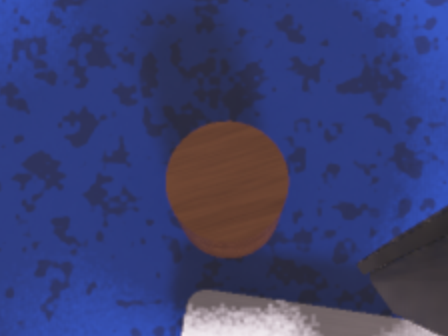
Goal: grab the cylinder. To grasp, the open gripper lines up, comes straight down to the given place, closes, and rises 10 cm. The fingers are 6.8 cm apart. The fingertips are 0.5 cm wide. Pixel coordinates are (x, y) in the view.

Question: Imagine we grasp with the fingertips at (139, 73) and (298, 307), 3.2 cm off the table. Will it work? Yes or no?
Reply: Yes
